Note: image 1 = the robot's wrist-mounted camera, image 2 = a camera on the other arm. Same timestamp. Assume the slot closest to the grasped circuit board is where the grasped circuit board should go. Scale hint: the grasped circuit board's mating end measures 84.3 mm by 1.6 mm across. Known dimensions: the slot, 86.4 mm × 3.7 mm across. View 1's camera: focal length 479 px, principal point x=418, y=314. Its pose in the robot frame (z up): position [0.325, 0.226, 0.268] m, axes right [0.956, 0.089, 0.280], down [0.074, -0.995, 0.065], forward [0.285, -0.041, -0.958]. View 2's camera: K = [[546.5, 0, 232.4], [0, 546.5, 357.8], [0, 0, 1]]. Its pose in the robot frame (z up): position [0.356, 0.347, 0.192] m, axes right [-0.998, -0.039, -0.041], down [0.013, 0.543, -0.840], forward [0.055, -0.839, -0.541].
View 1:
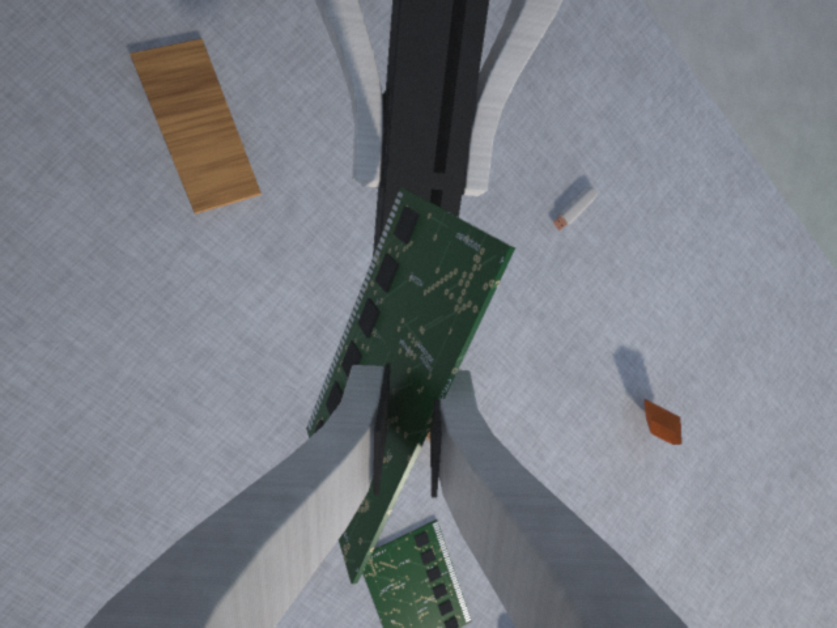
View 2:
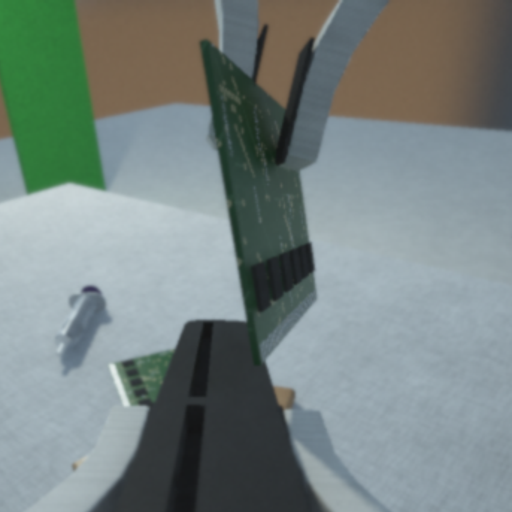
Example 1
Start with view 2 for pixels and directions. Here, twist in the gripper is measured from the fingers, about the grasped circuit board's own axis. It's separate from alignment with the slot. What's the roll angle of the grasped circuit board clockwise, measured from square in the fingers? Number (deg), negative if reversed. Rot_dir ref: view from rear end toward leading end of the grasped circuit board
+21.6
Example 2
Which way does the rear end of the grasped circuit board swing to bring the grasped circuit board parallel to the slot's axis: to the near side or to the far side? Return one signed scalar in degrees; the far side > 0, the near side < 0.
-0.9
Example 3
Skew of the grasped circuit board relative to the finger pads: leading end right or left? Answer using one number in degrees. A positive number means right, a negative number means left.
+22.5
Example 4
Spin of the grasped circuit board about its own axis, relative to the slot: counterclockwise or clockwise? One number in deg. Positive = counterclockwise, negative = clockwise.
-17.1
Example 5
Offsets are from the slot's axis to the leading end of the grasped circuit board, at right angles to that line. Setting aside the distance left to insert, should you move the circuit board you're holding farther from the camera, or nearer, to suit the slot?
Farther
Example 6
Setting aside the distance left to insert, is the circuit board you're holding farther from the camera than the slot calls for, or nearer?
Nearer
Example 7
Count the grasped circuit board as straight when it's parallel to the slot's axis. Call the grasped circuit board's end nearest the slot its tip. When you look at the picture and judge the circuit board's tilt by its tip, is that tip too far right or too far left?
The tip is too far right.
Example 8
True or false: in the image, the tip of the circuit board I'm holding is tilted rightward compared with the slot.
True
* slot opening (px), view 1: x=421, y=318
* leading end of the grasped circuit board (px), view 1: x=352, y=316
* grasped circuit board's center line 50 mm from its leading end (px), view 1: x=408, y=407
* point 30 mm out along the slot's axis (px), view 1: x=441, y=359
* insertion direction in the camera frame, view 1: [-0.18, -0.38, 0.91]
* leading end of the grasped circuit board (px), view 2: x=294, y=324
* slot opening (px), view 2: x=204, y=348
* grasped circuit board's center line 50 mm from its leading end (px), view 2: x=264, y=129
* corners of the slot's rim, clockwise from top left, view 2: x=203, y=321, x=213, y=321, x=206, y=397, x=188, y=396
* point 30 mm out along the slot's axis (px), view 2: x=206, y=238
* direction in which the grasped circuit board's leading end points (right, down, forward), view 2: [0.17, 0.96, 0.21]
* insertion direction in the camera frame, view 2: [-0.03, 0.97, 0.24]
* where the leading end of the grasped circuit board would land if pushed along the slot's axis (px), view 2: x=292, y=354
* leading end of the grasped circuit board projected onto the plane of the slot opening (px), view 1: x=350, y=306
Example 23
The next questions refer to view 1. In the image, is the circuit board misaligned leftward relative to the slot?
Yes
